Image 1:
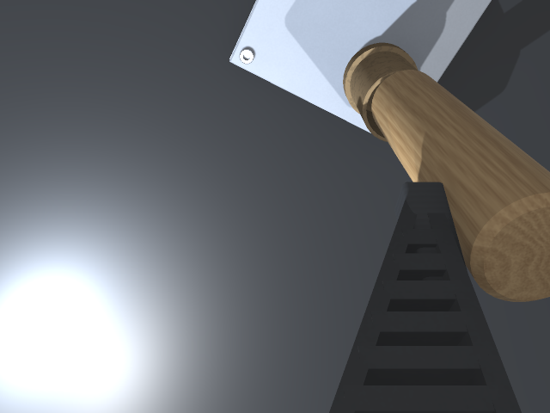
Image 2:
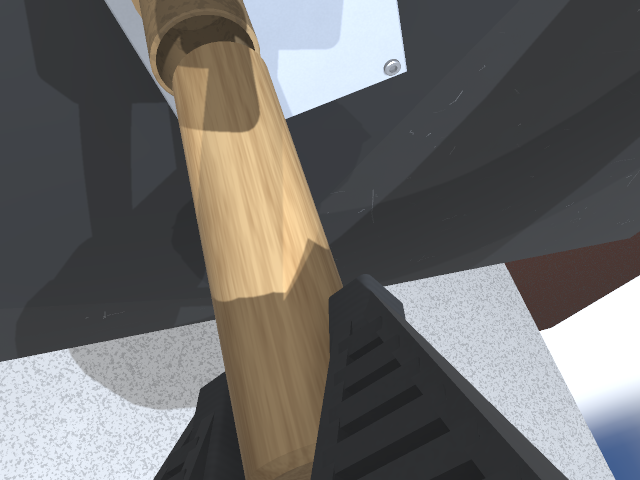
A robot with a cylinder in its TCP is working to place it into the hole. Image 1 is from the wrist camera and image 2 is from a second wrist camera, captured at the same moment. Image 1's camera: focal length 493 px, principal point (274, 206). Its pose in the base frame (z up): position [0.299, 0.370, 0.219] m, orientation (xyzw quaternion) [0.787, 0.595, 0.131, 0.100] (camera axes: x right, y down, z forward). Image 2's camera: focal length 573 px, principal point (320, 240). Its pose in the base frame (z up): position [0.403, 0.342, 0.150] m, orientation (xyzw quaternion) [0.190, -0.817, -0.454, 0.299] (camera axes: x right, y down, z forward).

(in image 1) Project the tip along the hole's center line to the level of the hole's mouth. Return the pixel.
(401, 98)
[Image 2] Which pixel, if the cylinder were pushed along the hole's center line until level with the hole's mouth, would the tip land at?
(217, 68)
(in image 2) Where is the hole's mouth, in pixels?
(206, 60)
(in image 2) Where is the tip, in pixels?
(220, 79)
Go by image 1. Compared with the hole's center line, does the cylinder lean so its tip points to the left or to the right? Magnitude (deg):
1 deg left
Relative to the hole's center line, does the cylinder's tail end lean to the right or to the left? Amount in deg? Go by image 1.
1 deg right
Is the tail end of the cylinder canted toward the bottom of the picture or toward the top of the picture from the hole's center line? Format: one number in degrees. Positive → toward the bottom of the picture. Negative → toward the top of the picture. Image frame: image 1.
0
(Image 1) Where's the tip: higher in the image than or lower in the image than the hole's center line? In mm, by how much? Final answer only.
3.3 mm higher
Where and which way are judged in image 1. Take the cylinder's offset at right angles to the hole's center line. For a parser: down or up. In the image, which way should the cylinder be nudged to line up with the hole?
down
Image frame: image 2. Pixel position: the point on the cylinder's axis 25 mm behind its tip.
(240, 153)
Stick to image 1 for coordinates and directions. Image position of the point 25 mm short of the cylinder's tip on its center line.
(425, 127)
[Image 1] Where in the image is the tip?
(404, 102)
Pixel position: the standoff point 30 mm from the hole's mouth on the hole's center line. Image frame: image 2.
(230, 145)
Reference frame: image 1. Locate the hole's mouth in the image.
(399, 108)
